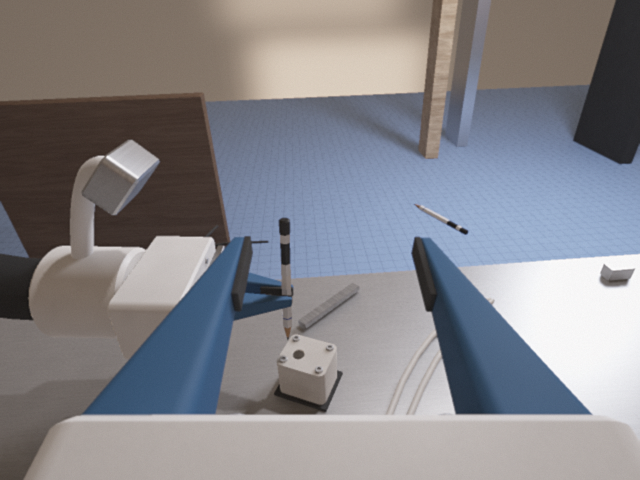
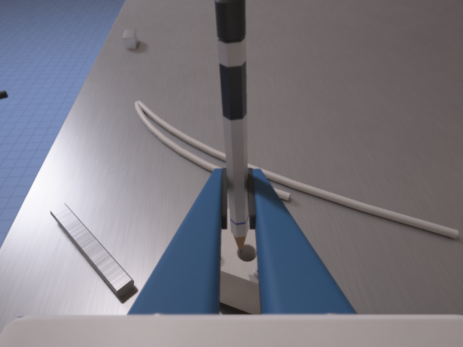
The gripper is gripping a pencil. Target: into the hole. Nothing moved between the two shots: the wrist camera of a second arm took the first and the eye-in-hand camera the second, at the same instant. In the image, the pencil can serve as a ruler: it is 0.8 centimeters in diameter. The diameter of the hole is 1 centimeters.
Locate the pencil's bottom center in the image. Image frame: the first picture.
(287, 340)

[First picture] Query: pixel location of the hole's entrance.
(298, 354)

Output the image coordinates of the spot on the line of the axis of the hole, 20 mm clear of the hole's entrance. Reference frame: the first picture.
(296, 336)

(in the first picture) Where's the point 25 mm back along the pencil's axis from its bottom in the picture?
(287, 316)

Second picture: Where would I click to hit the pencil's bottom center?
(240, 252)

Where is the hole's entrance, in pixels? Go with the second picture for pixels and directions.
(247, 252)

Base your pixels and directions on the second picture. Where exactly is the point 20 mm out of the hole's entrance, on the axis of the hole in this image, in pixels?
(249, 229)

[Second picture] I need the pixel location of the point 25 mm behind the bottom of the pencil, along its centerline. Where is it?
(239, 217)

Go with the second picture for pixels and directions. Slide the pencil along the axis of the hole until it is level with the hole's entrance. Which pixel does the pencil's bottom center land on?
(240, 266)

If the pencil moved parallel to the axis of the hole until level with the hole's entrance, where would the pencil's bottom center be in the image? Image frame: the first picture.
(289, 350)

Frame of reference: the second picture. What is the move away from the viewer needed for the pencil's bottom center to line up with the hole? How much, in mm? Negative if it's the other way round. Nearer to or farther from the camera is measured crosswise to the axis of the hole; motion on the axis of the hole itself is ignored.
8.3

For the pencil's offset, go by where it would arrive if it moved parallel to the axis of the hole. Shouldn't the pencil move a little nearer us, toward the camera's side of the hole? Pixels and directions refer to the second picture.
No

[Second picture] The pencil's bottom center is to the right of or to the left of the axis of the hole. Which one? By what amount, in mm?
3.2 mm left

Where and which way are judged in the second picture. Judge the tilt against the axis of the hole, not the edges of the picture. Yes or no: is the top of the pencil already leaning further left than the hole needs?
yes

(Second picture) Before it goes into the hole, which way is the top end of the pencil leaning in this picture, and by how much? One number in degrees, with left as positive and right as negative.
3°

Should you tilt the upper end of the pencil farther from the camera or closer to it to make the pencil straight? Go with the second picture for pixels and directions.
closer
